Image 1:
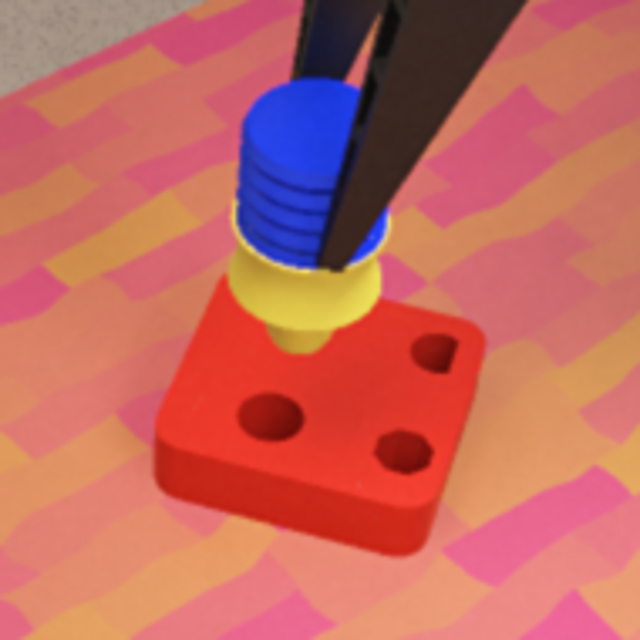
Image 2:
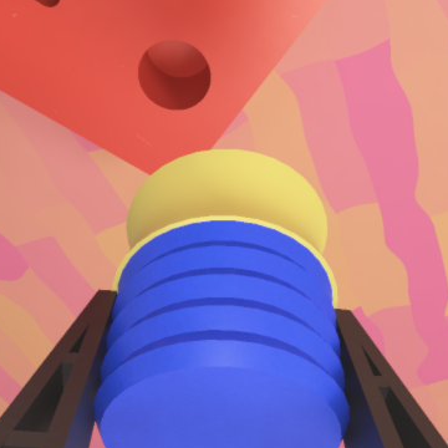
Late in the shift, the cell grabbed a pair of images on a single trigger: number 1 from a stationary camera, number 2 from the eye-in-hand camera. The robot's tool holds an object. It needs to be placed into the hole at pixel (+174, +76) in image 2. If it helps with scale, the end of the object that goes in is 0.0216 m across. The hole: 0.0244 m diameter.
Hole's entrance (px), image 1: (270,417)
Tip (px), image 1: (298,334)
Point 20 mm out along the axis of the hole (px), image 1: (274,377)
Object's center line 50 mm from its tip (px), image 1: (311,212)
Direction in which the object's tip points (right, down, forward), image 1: [-0.04, 0.56, 0.83]
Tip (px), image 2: (228,177)
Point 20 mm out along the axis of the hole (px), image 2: (169,106)
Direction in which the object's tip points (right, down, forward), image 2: [0.02, -0.72, 0.69]
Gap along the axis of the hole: 57.6 mm
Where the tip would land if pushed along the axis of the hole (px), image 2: (231,78)
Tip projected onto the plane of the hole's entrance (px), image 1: (285,456)
